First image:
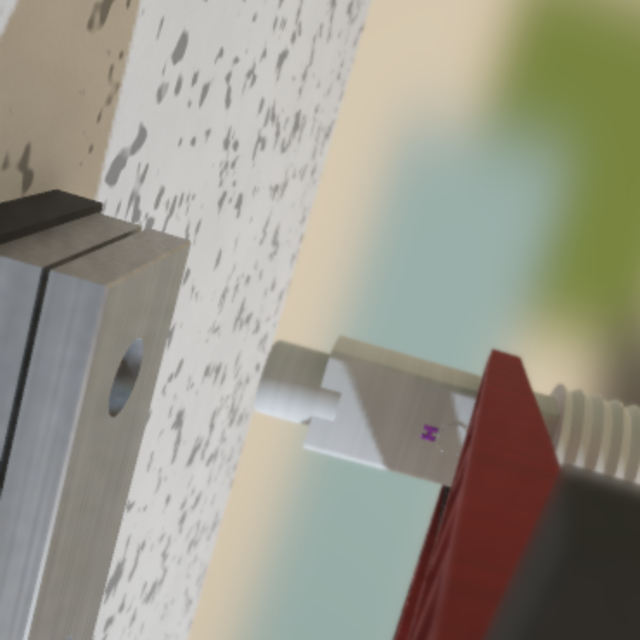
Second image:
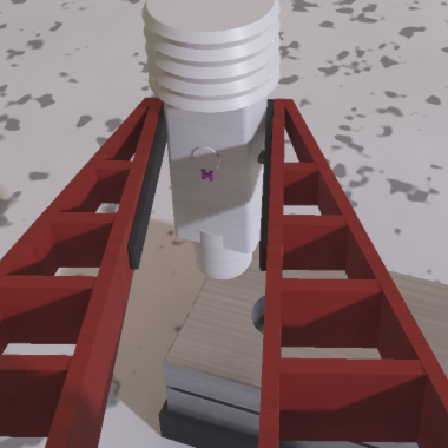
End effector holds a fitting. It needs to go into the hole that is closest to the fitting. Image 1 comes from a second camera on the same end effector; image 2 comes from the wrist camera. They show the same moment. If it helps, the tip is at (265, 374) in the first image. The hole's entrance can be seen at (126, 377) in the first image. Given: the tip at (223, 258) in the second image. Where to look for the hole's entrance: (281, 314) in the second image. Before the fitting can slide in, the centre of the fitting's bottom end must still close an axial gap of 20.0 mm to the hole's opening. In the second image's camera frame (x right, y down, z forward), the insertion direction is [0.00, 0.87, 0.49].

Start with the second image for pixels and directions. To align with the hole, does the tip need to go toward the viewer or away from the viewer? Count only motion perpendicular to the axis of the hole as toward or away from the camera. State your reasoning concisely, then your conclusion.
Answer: The second image: tip at (223, 258), hole at (281, 314)
The first image: tip at (265, 374), hole at (126, 377)
Let g be the gap along the axis, d the offset away from the second image's camera, and s the offset to the right in the second image
s ≈ -10.9 mm
In the second image it looks 9.8 mm out along the axis: 0.65 g + 0.76 d + 0.04 s = 9.8
In the first image it looks 17.0 mm out along the axis: 0.97 g + 0.17 d + 0.16 s = 17.0
Solving: g = 20.0 mm, d = -3.6 mm
Final answer: away
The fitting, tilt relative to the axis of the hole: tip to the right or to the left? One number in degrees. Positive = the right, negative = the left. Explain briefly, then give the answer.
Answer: Tip at (223, 258)
50 mm back along its center line: (212, 26)
If it were straight, that would be at (212, 26)
The difference has a component of 0.0 px to the right
At about 6.45 px/mm, that's 0.0 / 6.45 = 0.0 mm
Its tail end leans asin(0.0 / 50) = 0° that way
Final answer: 0
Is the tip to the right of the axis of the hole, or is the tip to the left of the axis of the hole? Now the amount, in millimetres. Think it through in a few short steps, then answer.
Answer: Tip at (223, 258), hole at (281, 314)
Gap along the axis ≈ 20.0 mm
Pushed straight in, it lands at (227, 331)
Its miss has a component of 54.4 px to the left
Scale that way ≈ 4.98 px/mm
Offset = 54.4 / 4.98 = 10.9 mm
Final answer: left, 10.9 mm
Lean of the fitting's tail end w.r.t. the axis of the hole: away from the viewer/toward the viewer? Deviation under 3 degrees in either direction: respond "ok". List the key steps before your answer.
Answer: Tip at (223, 258)
50 mm back along its center line: (212, 26)
If it were straight, that would be at (212, 26)
The difference has a component of 0.0 px toward the viewer
At about 3.2 px/mm, that's 0.0 / 3.2 = 0.0 mm
Its tail end leans asin(0.0 / 50) = 0° that way
Final answer: ok
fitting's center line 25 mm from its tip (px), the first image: (436, 422)
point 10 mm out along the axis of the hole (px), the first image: (194, 396)
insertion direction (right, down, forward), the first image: [-0.94, -0.29, -0.16]
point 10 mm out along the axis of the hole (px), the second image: (281, 279)
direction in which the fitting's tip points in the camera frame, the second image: [0.00, 0.87, 0.49]
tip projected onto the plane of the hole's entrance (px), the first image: (121, 334)
